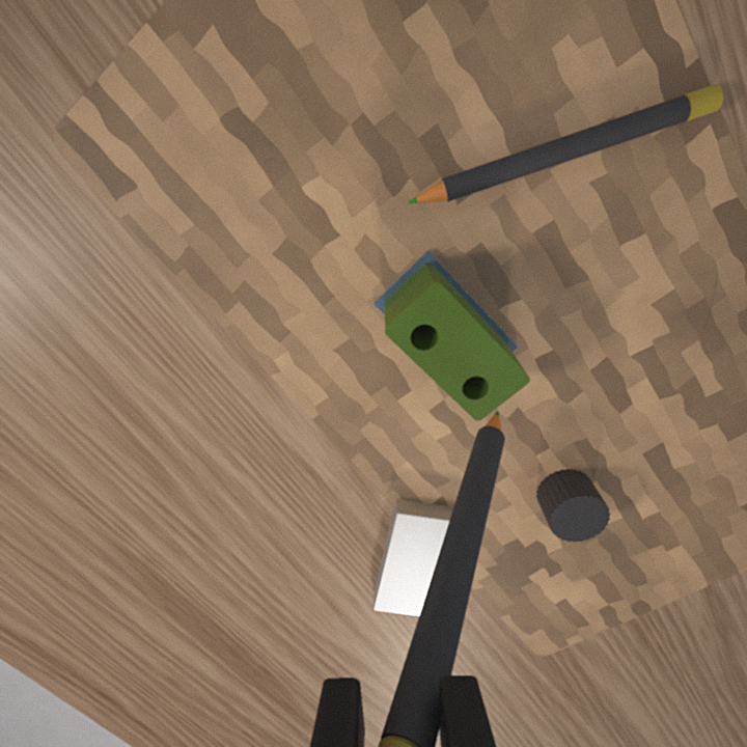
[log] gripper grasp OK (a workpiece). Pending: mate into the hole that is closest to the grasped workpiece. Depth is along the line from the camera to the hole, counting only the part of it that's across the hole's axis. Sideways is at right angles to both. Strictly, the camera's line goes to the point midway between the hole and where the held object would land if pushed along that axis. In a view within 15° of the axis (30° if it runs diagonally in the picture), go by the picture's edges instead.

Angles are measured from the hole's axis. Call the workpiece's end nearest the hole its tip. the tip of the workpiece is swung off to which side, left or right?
right
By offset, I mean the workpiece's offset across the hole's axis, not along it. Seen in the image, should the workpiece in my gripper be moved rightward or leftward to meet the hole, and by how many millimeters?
Leftward, 4.8 mm
